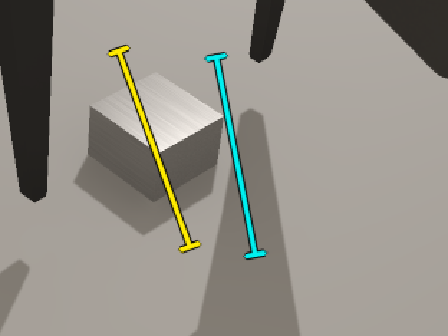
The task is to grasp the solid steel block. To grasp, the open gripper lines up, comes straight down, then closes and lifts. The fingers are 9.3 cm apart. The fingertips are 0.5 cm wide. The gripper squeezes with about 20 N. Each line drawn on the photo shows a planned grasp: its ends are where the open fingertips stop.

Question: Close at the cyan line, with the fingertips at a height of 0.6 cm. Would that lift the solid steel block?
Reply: No
